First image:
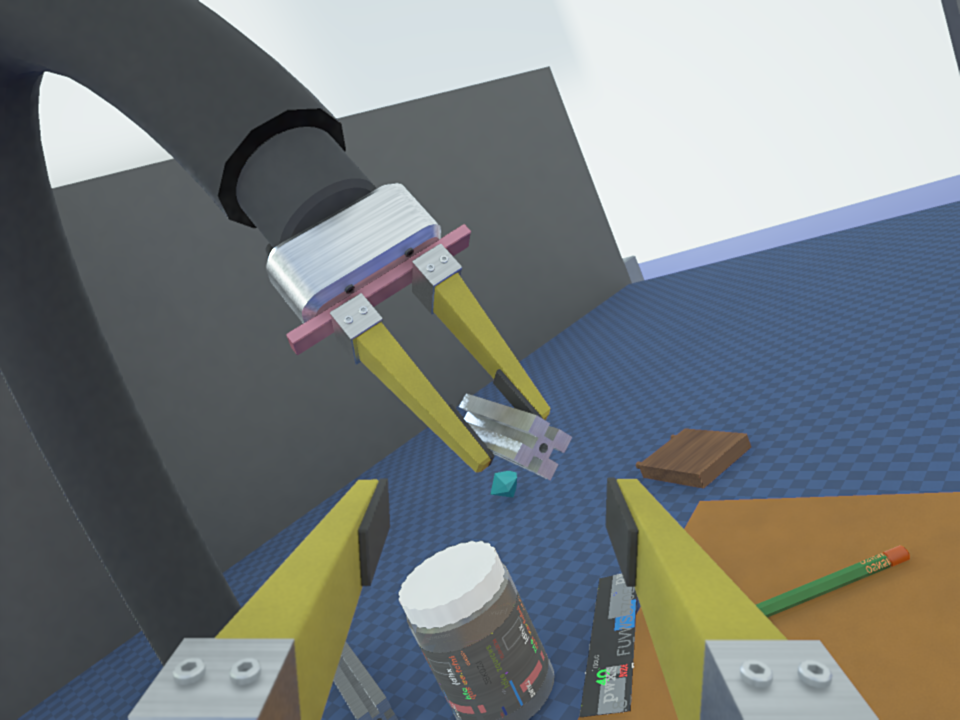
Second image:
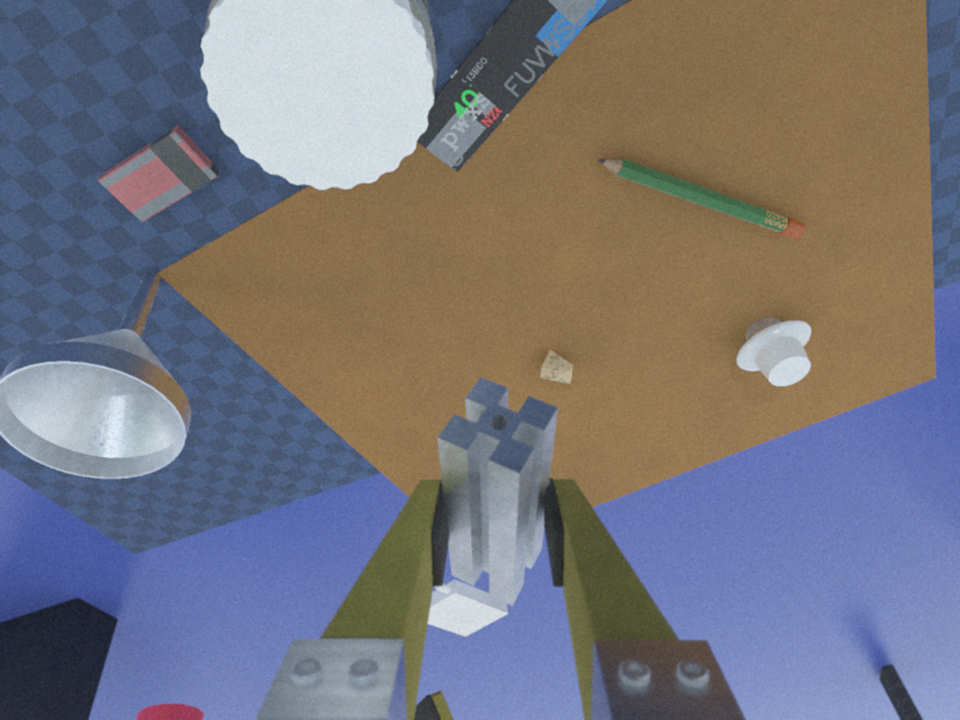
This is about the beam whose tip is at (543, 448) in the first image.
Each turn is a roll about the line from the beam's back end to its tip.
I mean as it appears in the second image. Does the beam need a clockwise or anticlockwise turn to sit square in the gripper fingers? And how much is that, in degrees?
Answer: 27.6 deg anticlockwise
